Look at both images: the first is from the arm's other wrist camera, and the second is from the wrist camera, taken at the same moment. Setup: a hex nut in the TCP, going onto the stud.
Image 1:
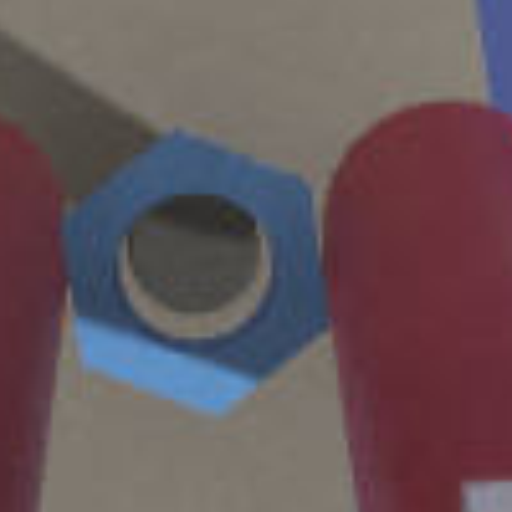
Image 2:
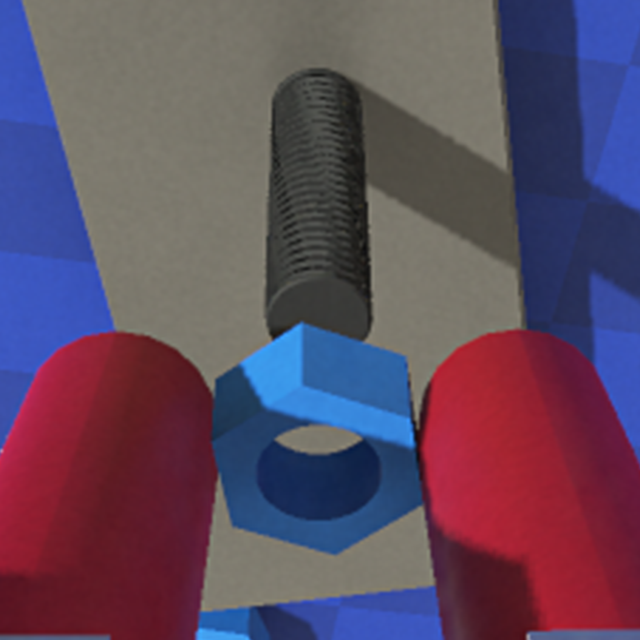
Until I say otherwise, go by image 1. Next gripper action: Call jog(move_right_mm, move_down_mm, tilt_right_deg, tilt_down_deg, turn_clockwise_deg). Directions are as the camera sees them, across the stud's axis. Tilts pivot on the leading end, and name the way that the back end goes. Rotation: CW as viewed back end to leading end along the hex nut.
jog(-0.1, 0.0, 0, 0, 0)
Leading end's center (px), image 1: [195, 263]
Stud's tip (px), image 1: [194, 250]
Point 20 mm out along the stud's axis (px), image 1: [194, 278]
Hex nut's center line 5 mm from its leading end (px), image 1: [195, 271]
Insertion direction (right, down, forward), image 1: [-0.03, -0.07, 1.00]
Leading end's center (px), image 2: [318, 407]
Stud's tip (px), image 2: [318, 321]
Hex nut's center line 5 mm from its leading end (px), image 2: [318, 455]
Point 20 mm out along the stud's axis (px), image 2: [320, 509]
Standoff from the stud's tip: 9.9 mm
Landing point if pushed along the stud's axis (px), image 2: [317, 320]
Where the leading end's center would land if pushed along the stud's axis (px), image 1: [195, 251]
